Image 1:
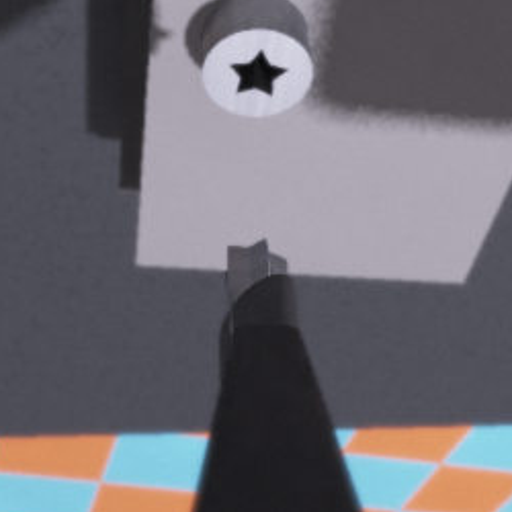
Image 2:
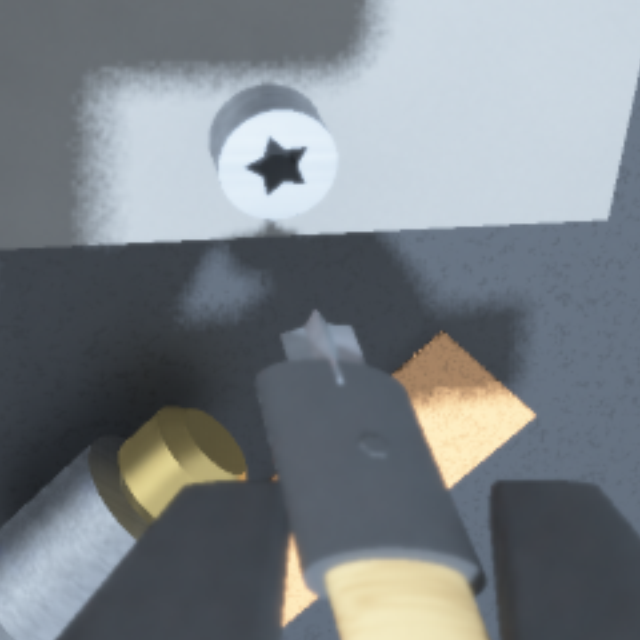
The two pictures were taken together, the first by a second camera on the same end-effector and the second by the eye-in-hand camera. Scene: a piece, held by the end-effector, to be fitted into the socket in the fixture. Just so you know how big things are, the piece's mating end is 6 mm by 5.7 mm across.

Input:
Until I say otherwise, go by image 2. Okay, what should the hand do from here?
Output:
Twist the piece 14.0 deg counterclockwise, as seen from its tail end. Shift the piece 2.8 mm right and 1.0 mm towards the camera. Then slide it straight in.
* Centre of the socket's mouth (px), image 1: (257, 74)
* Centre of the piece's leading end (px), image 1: (253, 258)
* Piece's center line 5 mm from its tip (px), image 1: (255, 299)
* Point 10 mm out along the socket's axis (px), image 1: (261, 133)
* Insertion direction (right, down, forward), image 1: [-0.05, -0.77, 0.64]
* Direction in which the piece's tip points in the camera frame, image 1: [-0.05, -0.75, 0.66]
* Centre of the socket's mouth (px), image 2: (278, 166)
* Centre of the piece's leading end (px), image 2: (315, 338)
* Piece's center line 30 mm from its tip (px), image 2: (405, 603)
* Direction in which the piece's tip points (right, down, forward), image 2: [-0.25, -0.51, 0.83]
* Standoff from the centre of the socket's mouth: 29.8 mm
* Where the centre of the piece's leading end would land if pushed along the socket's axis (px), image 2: (257, 183)
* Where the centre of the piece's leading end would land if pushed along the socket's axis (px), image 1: (243, 58)

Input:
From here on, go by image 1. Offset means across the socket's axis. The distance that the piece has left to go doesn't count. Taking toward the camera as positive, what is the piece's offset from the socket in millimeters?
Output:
2.6 mm

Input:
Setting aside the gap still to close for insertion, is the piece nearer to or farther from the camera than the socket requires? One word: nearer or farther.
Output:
nearer
